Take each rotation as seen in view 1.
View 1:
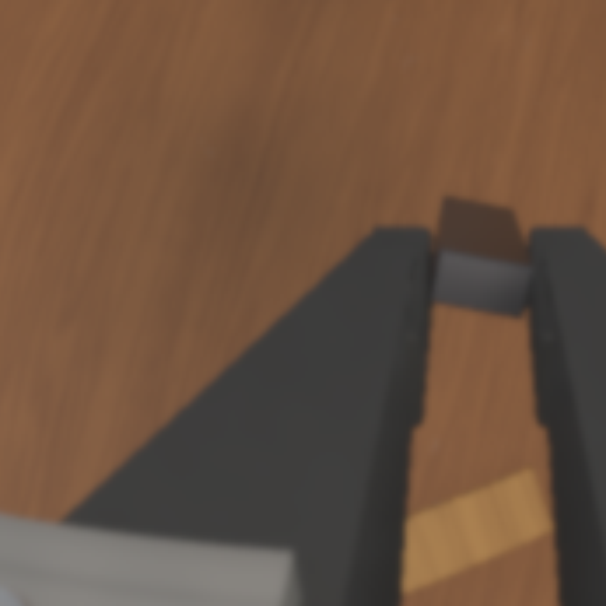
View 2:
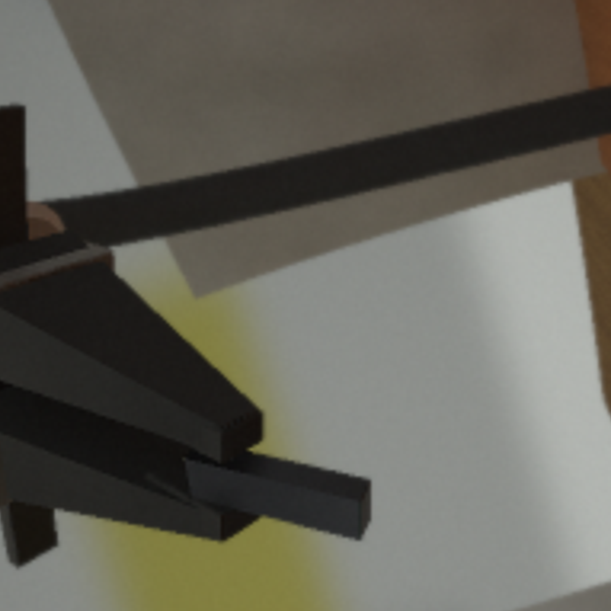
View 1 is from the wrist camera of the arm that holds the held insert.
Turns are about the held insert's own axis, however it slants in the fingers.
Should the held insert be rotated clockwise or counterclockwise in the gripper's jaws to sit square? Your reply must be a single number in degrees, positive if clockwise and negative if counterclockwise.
-12
